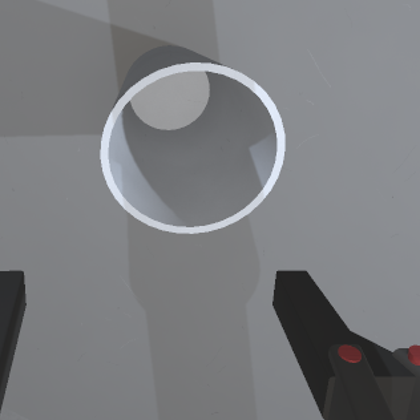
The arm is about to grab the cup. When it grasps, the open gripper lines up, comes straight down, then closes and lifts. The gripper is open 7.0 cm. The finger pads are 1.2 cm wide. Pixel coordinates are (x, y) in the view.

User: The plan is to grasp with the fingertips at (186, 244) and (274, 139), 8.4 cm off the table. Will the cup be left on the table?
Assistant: Yes
